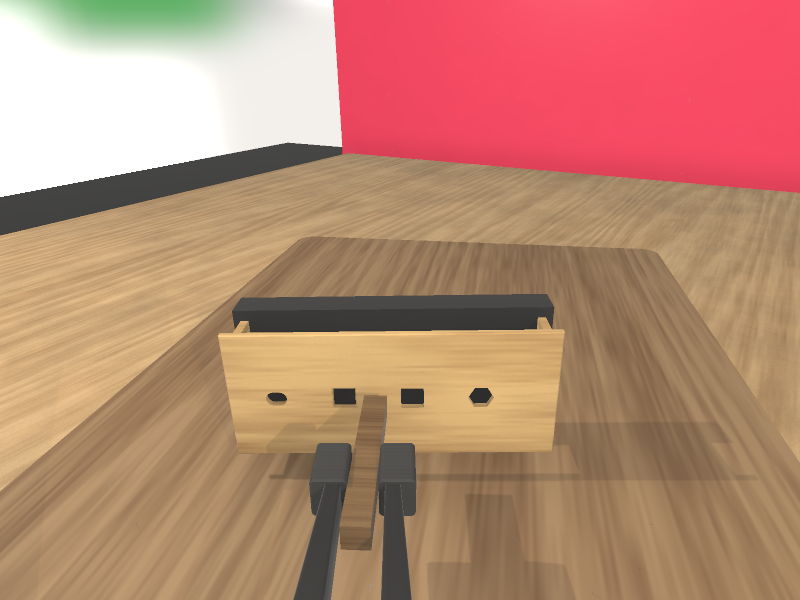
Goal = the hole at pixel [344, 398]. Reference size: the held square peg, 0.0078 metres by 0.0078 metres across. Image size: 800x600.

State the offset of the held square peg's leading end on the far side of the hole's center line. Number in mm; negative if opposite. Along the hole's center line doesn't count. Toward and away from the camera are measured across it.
-4.3

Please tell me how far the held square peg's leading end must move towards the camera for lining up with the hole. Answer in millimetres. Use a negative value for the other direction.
-4.3

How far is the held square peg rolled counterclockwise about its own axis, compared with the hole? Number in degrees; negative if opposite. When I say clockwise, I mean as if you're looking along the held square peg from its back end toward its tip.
-1

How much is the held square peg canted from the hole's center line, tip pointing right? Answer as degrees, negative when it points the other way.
1
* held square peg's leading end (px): (375, 404)
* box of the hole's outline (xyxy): [332, 388, 356, 408]
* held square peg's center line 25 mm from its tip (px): (368, 452)
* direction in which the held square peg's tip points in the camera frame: [0.05, -0.40, 0.91]
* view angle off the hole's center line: 35°
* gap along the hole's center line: 7.1 mm
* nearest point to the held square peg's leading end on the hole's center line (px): (341, 410)
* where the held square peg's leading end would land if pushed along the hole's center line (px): (377, 393)
